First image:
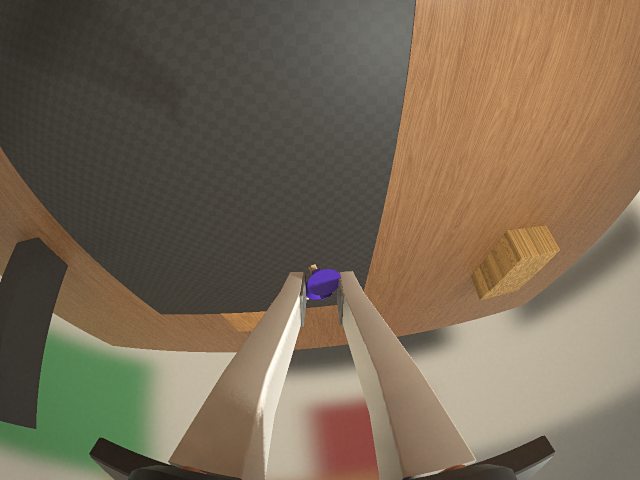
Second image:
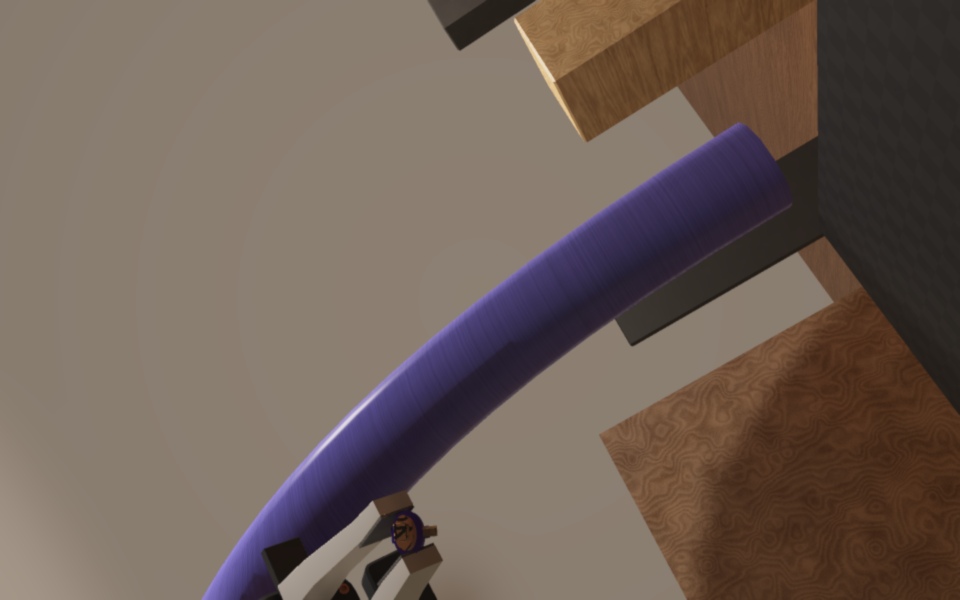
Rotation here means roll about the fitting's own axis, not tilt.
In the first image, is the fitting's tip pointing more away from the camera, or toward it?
Away
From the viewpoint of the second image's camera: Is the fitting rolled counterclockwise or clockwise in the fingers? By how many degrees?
24.4° clockwise
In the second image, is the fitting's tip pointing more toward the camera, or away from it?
Toward
